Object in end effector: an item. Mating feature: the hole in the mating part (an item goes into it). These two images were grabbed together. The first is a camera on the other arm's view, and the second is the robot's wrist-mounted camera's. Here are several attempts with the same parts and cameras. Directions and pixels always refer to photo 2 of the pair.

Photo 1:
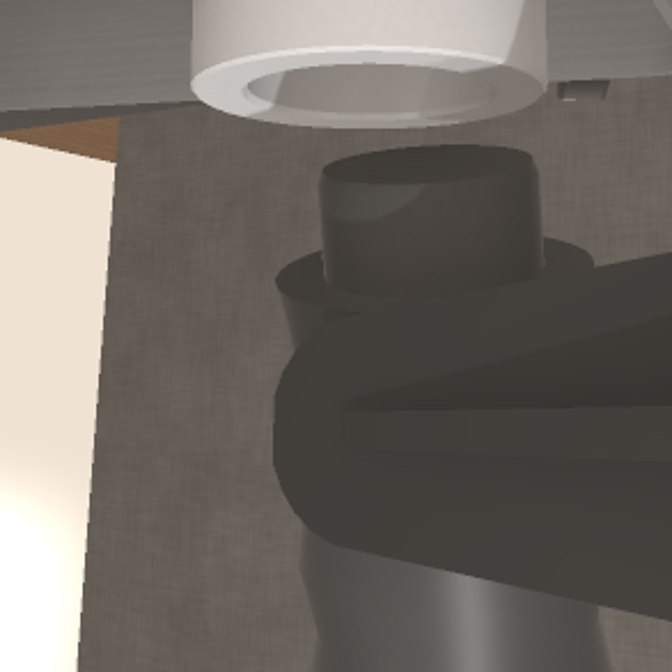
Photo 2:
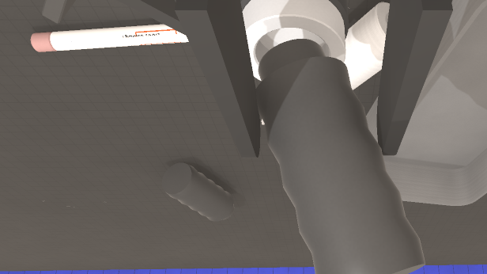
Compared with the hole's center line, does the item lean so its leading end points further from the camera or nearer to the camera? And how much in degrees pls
Nearer, 7°
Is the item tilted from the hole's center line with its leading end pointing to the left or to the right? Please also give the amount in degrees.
Left, 19°
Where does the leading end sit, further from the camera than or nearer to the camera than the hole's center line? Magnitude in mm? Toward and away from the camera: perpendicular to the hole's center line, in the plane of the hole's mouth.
Nearer, 6.9 mm
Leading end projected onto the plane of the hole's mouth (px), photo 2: (290, 40)

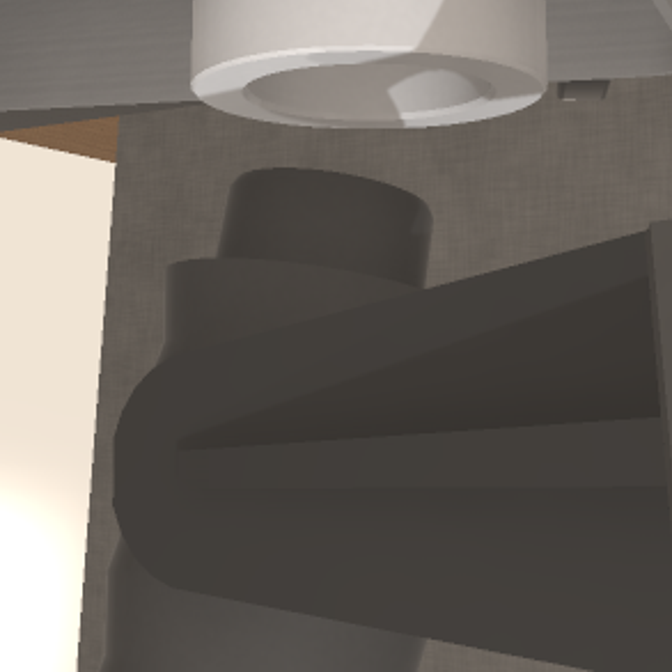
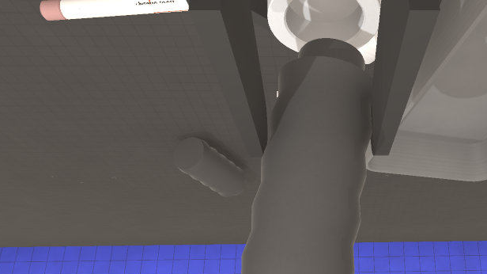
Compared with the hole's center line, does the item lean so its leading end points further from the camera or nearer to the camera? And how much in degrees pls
Nearer, 3°
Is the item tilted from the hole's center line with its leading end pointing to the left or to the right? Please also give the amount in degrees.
Right, 10°
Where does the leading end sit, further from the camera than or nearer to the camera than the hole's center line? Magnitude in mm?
Further, 6.1 mm
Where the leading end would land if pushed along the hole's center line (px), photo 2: (331, 34)

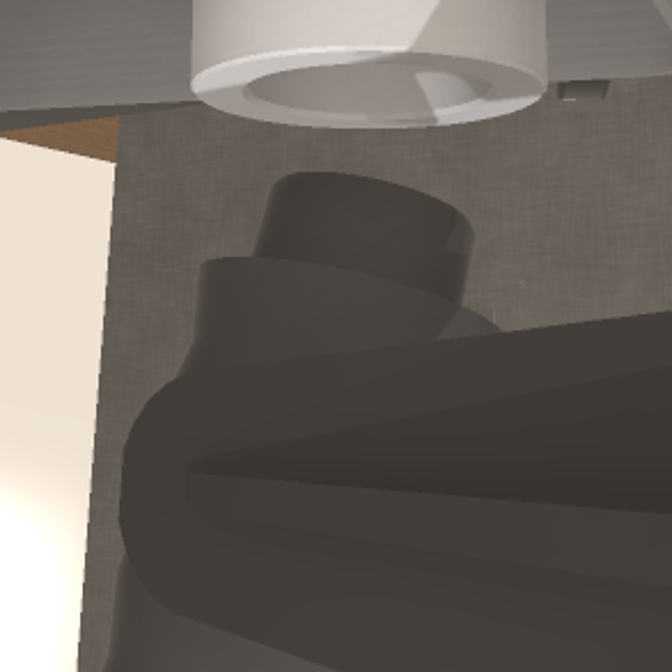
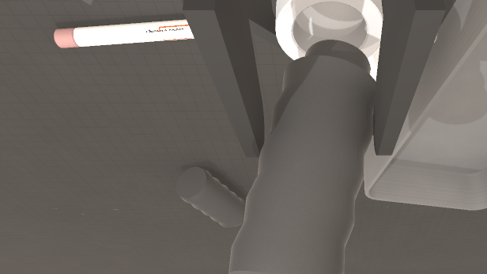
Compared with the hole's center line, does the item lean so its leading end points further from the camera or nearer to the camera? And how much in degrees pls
Nearer, 5°
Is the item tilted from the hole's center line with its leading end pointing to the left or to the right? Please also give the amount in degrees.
Right, 14°
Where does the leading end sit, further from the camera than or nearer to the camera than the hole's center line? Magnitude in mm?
Further, 1.3 mm
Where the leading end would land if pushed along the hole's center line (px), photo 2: (337, 36)
